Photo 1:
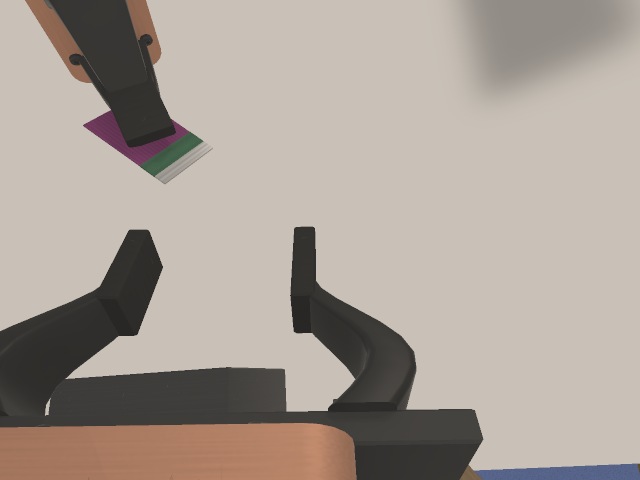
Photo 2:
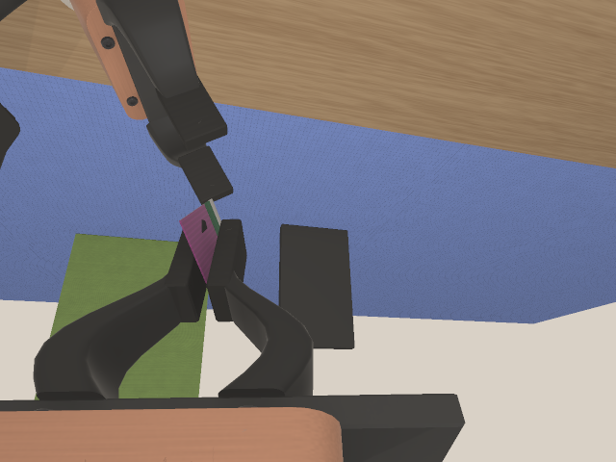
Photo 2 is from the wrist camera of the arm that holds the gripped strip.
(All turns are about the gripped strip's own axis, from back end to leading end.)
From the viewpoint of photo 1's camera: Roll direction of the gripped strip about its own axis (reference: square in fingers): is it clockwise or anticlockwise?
clockwise

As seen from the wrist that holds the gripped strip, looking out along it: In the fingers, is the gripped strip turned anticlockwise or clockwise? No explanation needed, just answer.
anticlockwise

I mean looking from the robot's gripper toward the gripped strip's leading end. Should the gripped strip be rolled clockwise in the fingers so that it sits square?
yes

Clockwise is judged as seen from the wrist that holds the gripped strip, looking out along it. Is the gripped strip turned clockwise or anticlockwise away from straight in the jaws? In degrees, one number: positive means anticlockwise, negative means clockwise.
18
